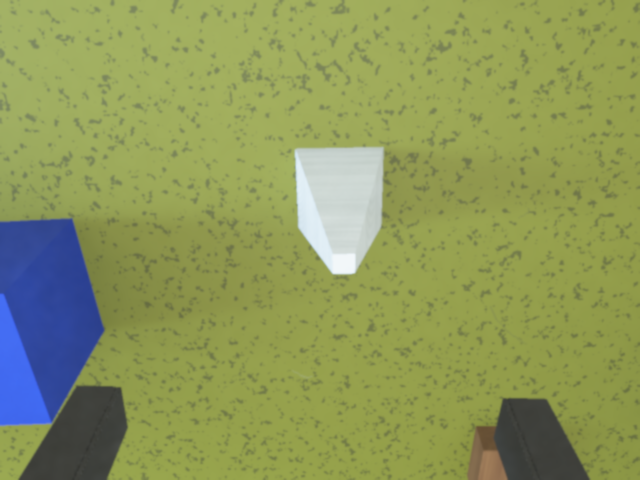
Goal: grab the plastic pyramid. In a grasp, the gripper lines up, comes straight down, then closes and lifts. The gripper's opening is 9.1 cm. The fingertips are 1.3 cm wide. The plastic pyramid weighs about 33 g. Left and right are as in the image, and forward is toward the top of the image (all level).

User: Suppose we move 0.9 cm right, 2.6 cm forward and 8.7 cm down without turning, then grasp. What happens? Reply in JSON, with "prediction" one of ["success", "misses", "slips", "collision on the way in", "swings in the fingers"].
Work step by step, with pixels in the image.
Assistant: Open fingertips: [215, 176] and [469, 184]
Their height above the table: 3.9 cm
Way in: clear.
Between the pads: nothing. They close 0.3 cm to the side of it.
Answer: {"prediction": "misses"}
